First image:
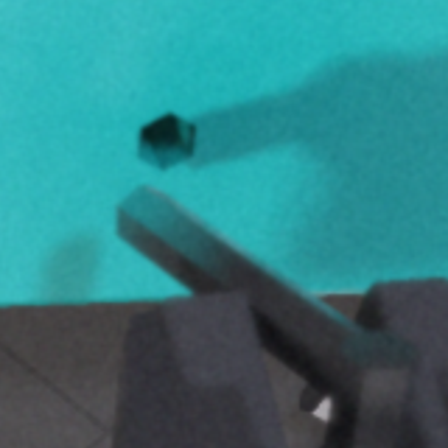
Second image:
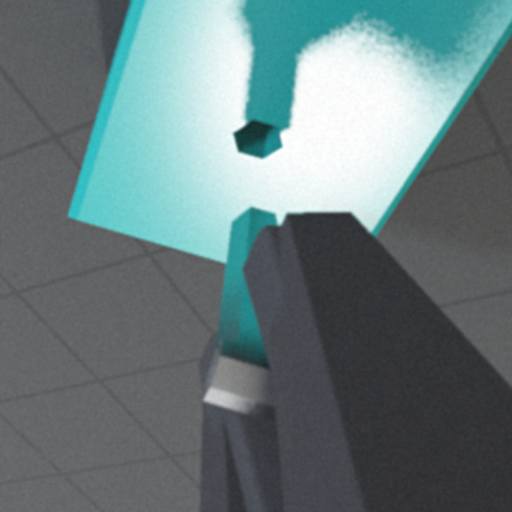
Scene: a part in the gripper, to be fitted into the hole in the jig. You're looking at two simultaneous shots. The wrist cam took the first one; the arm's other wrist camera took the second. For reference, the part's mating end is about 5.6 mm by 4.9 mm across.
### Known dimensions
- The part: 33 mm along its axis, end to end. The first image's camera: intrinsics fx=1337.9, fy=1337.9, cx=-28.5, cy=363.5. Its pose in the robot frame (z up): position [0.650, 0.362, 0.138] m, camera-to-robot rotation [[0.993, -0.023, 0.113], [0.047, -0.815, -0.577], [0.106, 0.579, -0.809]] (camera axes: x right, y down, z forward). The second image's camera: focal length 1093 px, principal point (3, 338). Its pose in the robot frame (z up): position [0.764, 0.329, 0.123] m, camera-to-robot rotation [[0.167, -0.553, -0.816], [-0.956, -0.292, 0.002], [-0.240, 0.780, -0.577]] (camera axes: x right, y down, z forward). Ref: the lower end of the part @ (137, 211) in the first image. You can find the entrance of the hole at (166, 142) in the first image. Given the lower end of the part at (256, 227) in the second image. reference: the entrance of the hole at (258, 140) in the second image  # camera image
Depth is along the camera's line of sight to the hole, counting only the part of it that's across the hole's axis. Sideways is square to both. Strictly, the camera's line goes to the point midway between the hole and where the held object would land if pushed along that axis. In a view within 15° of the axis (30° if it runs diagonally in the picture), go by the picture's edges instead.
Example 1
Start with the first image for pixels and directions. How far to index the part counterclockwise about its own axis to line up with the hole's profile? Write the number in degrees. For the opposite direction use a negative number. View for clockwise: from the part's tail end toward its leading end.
-2
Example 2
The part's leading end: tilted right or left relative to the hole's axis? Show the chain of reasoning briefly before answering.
Leading end at (137, 211)
30 mm back along its center line: (370, 381)
If it were straight, that would be at (227, 424)
The difference has a component of 149.0 px right
At about 14.73 px/mm, that's 149.0 / 14.73 = 10.1 mm
Its tail end leans asin(10.1 / 30) = 20° that way, so its leading end points left
Answer: Left
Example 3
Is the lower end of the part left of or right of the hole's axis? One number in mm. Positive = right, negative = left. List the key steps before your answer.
Leading end at (137, 211), hole at (166, 142)
Gap along the axis ≈ 8.8 mm
Pushed straight in, it lands at (118, 165)
Its miss has a component of 53.7 px left
Scale that way ≈ 11.07 px/mm
Offset = 53.7 / 11.07 = 4.9 mm
Answer: -4.9
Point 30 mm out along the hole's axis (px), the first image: (257, 323)
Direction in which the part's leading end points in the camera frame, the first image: [-0.45, -0.48, 0.75]
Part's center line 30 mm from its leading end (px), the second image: (244, 376)
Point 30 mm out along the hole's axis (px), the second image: (225, 352)
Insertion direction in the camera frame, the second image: [0.24, -0.78, 0.58]
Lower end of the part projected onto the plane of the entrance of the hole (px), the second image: (264, 172)
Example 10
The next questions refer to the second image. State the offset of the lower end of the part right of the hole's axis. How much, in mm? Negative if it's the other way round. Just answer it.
1.2
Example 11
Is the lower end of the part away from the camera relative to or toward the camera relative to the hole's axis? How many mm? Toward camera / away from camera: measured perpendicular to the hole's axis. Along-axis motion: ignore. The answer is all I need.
Away, 4.7 mm
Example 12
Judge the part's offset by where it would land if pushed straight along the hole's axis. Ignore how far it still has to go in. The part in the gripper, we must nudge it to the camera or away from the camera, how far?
To the camera, 4.7 mm.
